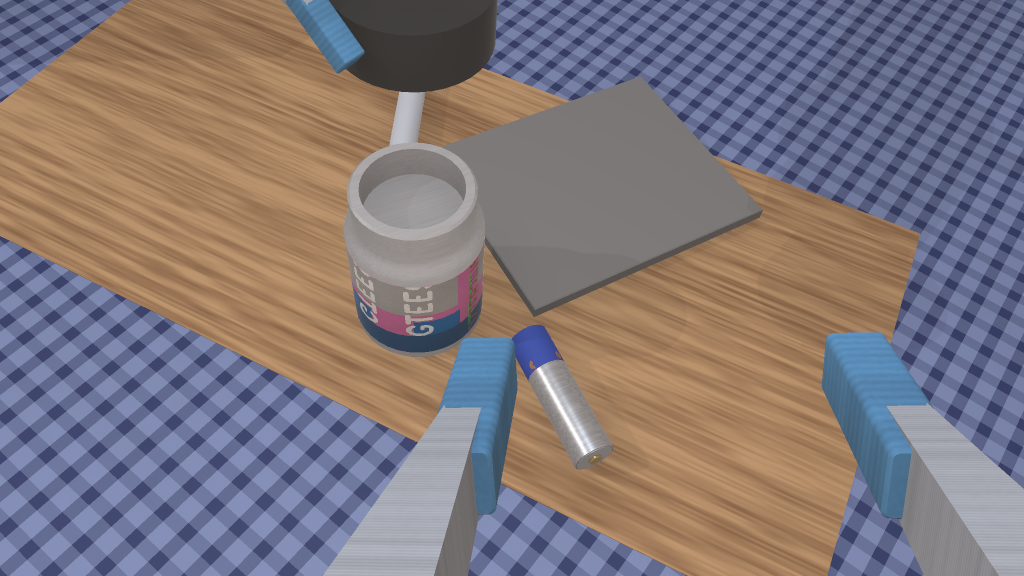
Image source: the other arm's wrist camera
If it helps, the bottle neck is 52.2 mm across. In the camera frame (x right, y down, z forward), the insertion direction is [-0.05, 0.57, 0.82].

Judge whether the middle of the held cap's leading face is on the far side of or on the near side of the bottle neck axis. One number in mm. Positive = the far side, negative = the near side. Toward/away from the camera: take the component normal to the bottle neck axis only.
9.2
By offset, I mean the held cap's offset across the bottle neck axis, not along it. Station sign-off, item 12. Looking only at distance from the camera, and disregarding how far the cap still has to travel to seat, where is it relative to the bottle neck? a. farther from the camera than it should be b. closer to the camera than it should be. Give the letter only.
a
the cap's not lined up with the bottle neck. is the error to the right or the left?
to the right
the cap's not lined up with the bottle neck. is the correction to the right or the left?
to the left
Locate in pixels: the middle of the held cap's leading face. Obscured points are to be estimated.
(414, 37)
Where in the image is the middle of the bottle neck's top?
(412, 187)
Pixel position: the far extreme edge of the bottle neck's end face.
(410, 142)
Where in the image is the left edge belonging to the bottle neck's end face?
(349, 190)
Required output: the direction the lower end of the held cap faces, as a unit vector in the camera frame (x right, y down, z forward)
[-0.05, 0.57, 0.82]
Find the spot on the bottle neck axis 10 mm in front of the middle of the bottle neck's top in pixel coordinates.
(411, 170)
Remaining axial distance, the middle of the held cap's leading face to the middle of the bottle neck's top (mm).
66.1 mm
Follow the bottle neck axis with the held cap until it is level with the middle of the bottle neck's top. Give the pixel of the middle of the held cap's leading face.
(420, 170)
